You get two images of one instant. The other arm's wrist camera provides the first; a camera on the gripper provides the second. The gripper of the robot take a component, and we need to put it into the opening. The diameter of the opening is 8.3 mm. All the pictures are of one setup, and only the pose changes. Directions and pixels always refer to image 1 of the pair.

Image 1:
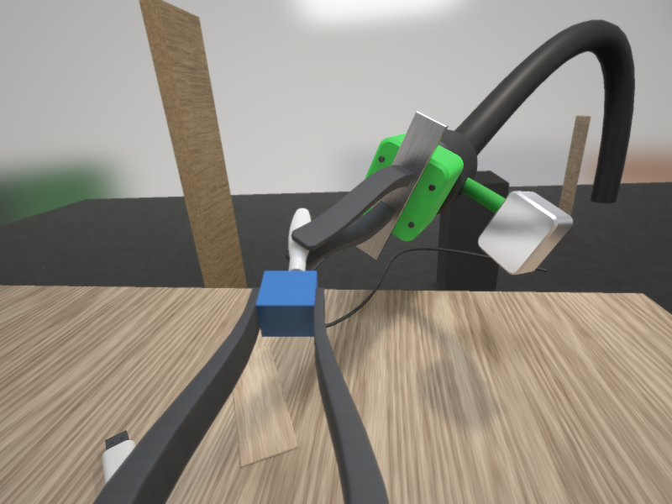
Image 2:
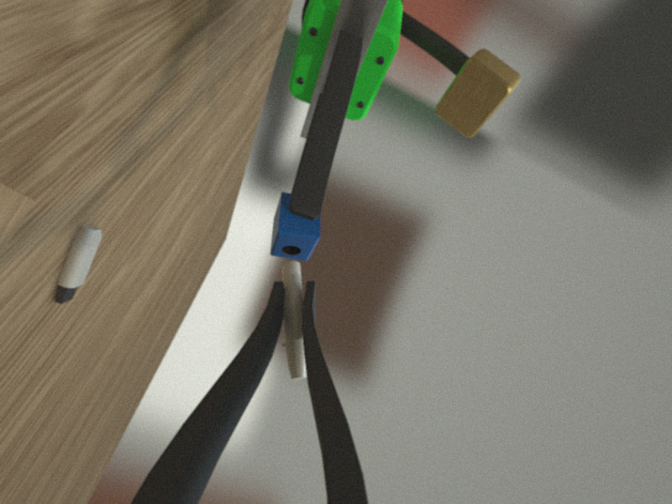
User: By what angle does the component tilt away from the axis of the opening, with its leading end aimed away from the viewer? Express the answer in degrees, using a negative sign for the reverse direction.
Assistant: 7
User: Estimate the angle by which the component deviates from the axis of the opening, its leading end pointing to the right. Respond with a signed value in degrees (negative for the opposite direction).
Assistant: 2
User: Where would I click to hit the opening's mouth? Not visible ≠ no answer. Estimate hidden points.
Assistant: (287, 286)
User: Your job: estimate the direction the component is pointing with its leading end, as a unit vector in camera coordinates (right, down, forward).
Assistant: [0.01, 0.69, -0.72]

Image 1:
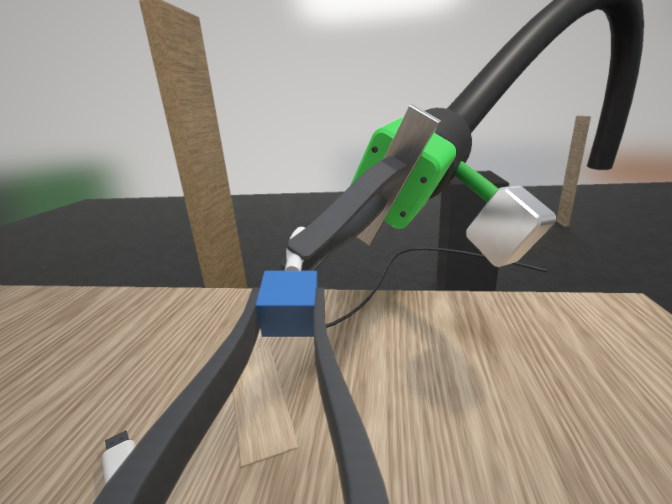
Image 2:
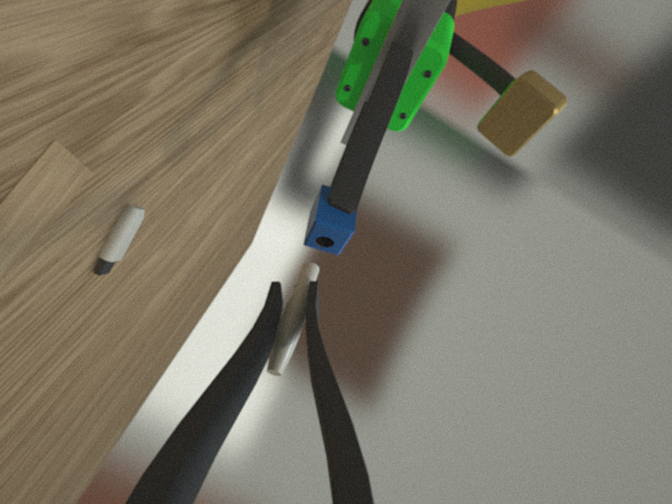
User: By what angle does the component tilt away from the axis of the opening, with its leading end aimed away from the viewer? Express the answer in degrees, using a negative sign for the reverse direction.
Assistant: -7
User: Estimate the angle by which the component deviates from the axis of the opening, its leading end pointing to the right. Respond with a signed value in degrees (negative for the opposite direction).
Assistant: -2
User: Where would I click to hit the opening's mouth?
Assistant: (287, 286)
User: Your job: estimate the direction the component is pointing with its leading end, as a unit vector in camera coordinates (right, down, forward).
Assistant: [-0.01, 0.48, -0.88]

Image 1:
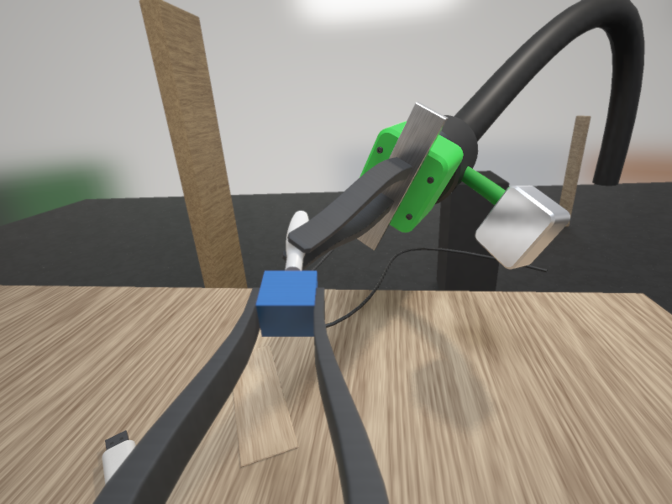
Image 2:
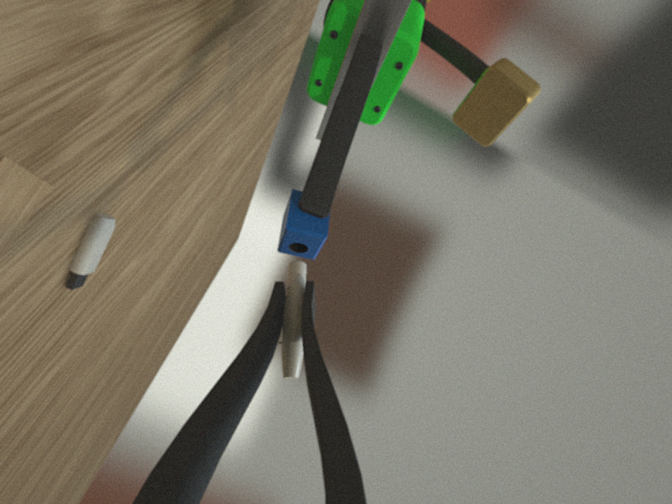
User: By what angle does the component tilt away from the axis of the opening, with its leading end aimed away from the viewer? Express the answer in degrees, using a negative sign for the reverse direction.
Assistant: 4
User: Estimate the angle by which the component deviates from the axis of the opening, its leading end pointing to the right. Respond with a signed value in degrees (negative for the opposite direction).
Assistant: 1
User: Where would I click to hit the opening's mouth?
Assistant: (287, 286)
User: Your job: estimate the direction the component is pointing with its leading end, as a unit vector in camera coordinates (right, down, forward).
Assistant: [0.00, 0.65, -0.76]

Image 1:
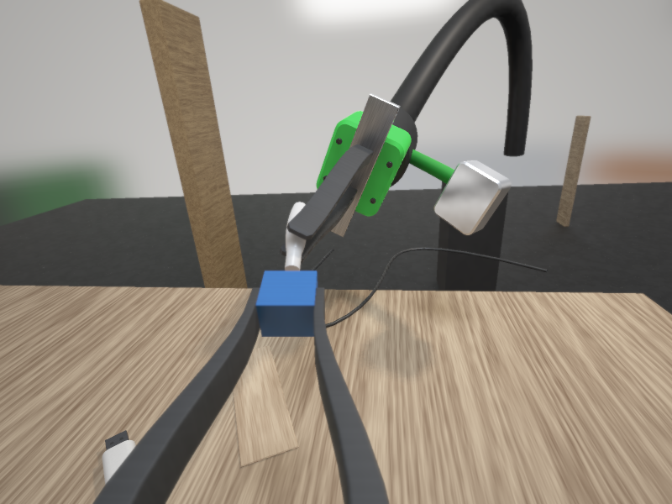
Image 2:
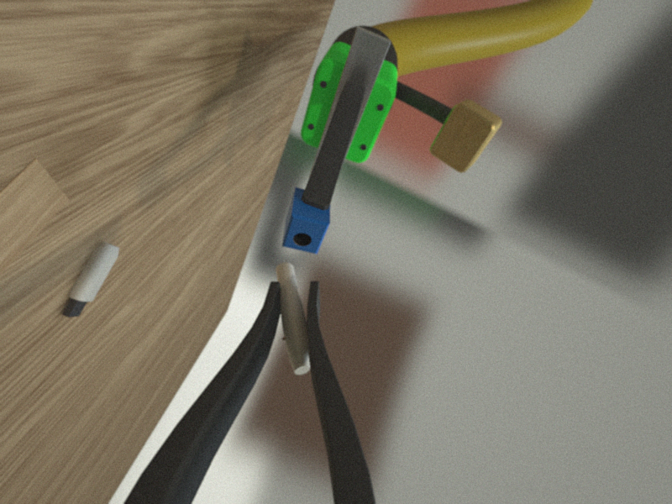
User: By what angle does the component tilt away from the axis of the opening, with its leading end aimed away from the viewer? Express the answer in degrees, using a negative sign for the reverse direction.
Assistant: 14
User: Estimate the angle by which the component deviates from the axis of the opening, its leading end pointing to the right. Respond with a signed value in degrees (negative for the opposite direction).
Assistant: 2
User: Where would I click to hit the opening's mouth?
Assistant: (287, 286)
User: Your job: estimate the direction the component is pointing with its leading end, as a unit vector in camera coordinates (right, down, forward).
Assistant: [-0.02, 0.77, -0.64]
